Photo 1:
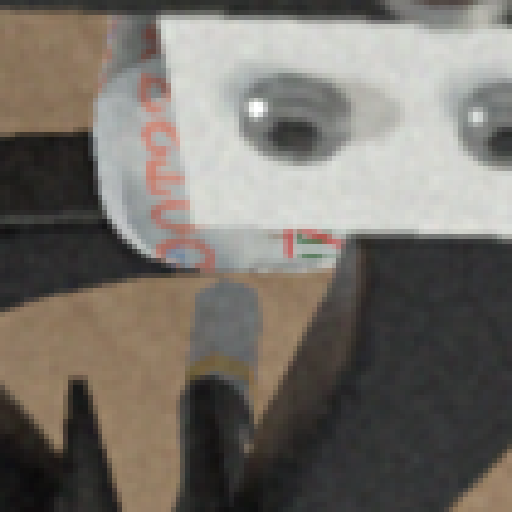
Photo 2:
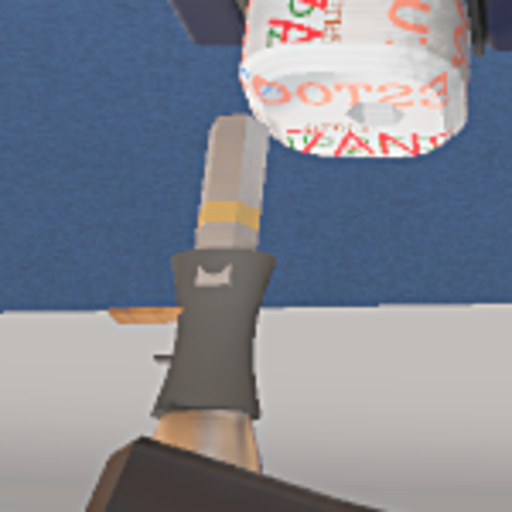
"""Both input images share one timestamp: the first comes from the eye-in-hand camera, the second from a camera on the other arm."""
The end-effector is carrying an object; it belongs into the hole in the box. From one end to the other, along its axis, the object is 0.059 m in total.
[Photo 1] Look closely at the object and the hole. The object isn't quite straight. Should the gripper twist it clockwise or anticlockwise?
clockwise
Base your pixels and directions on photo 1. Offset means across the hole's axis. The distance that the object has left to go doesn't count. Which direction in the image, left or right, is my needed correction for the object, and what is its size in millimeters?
Left, 1.2 mm
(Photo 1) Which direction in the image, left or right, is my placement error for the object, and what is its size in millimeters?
Right, 1.2 mm
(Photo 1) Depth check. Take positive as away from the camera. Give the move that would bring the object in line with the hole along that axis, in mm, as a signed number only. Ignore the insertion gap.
-11.5
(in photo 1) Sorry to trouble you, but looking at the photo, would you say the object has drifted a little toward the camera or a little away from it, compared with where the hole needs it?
away
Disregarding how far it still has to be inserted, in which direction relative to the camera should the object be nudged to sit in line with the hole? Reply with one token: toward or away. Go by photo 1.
toward
